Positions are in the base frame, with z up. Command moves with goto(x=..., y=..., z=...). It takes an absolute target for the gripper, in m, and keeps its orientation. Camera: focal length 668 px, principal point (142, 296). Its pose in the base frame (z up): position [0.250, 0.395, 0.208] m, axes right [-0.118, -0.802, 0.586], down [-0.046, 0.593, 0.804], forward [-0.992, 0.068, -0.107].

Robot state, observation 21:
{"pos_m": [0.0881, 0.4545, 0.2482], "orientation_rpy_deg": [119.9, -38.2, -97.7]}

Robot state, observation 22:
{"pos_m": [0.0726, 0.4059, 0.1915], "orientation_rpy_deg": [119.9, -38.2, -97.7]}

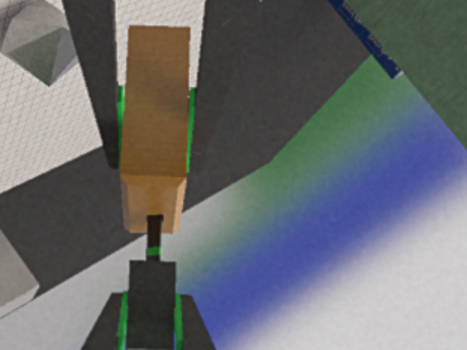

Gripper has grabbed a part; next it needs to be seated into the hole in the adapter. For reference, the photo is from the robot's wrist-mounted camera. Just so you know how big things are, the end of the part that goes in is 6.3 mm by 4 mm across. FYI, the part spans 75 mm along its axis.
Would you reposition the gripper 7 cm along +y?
goto(x=0.0726, y=0.4759, z=0.1915)
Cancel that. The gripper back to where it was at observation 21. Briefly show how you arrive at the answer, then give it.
Now at [0.0726, 0.4059, 0.1915]
Move by [0.0155, 0.0486, 0.0567]
x: 0.0726 + 0.0155 = 0.0881
y: 0.4059 + 0.0486 = 0.4545
z: 0.1915 + 0.0567 = 0.2482
So: goto(x=0.0881, y=0.4545, z=0.2482)
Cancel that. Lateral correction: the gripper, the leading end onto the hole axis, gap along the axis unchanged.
goto(x=0.0726, y=0.4059, z=0.1915)
